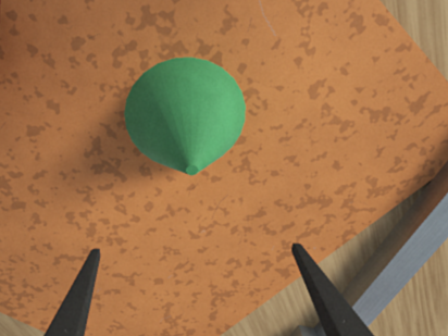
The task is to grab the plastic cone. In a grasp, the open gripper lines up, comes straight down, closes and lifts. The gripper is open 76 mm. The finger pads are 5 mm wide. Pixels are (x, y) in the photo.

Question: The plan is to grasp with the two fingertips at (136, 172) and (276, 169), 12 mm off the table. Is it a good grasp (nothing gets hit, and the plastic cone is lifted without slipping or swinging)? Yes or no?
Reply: No
